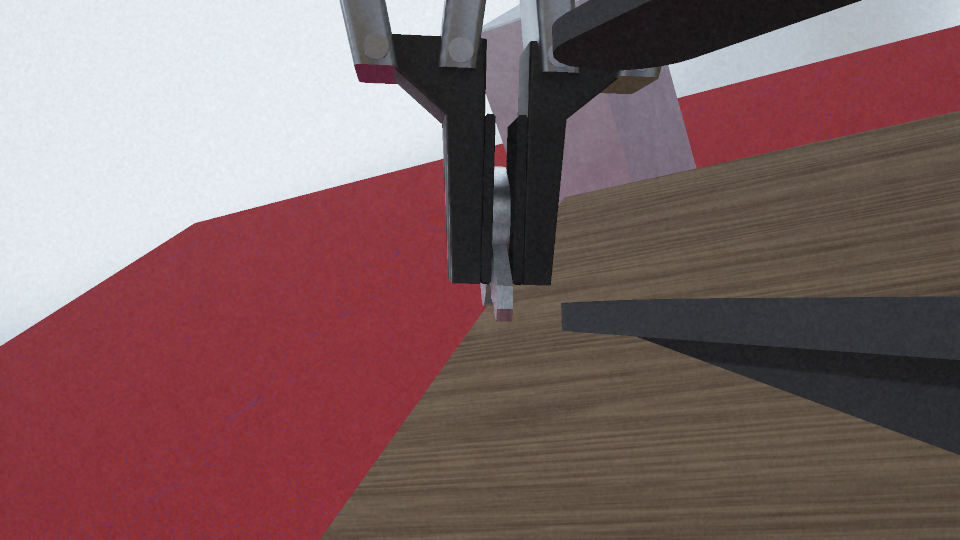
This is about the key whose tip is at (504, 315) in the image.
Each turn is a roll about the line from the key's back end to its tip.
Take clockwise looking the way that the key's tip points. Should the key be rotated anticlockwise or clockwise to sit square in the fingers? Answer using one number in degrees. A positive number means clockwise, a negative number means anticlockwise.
0
